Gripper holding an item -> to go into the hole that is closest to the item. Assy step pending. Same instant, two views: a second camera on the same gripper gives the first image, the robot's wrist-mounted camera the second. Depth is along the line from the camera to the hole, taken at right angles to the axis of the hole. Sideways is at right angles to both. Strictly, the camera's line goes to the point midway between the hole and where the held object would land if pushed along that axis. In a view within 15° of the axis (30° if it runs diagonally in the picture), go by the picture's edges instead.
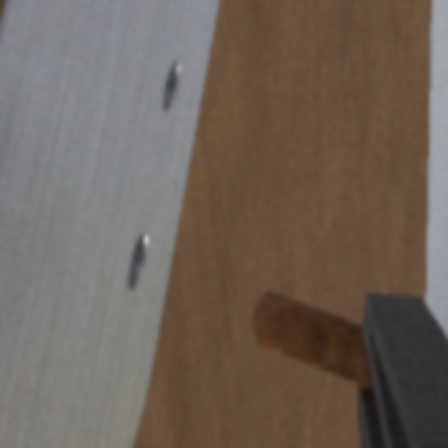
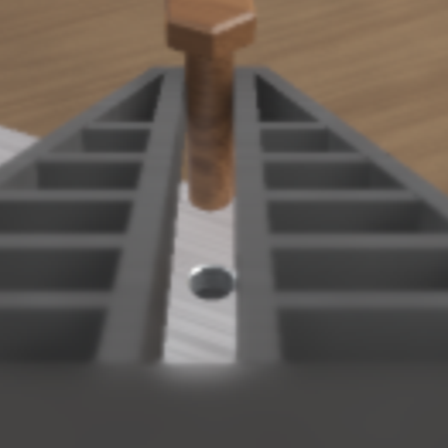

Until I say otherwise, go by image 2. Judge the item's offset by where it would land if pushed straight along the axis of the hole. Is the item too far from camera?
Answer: No
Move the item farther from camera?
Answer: Yes
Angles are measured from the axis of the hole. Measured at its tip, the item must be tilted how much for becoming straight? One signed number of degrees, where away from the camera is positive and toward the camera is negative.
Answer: -2°
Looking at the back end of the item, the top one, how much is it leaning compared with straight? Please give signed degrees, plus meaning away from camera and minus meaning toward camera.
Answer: -2°
